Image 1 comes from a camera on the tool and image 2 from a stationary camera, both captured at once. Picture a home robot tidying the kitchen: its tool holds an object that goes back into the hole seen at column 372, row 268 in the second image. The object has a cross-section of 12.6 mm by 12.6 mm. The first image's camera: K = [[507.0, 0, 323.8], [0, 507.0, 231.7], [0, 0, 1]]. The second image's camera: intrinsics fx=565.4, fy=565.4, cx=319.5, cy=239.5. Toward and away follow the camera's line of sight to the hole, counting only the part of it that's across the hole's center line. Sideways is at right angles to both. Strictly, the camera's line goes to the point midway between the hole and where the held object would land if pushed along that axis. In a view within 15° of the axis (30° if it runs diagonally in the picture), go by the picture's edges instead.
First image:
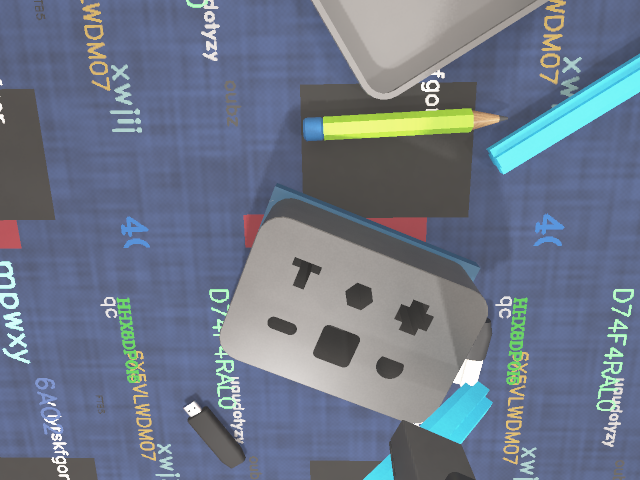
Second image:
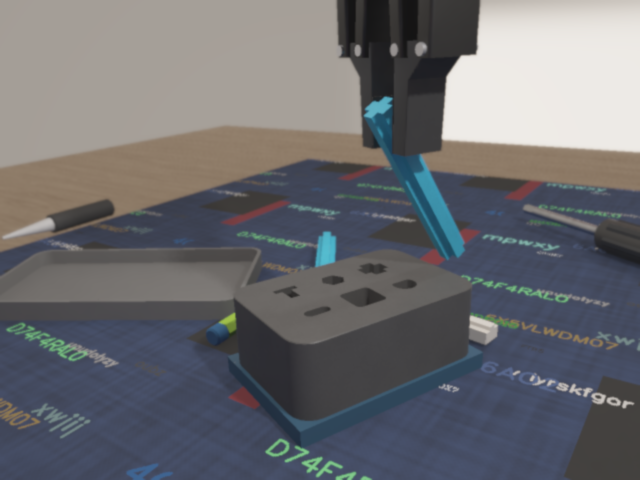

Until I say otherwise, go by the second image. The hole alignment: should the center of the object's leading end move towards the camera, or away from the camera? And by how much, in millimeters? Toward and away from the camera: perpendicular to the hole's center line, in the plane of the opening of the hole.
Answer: towards, 8.8 mm
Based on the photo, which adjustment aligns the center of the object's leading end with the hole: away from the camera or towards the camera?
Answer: towards
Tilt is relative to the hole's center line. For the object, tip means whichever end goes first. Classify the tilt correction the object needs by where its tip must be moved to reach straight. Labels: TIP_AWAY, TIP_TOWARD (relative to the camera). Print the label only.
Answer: TIP_TOWARD
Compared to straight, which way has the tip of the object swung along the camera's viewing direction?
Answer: Away from the camera
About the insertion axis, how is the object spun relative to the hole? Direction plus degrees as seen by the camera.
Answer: CW 3°
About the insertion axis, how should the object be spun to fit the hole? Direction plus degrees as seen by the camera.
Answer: CCW 3°
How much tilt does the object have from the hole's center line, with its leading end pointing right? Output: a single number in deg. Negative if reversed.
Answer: 23
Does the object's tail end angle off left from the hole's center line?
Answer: yes
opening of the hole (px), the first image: (414, 317)
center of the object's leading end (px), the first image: (475, 397)
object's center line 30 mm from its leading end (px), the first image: (450, 424)
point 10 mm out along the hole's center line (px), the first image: (417, 329)
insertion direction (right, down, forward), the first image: [0.03, -0.27, 0.96]
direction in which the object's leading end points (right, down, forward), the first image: [0.55, -0.05, 0.83]
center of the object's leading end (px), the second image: (452, 249)
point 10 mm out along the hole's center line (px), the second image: (372, 249)
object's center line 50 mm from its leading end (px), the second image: (414, 176)
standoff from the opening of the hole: 7.6 mm
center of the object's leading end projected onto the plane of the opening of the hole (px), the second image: (451, 264)
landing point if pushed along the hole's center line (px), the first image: (471, 386)
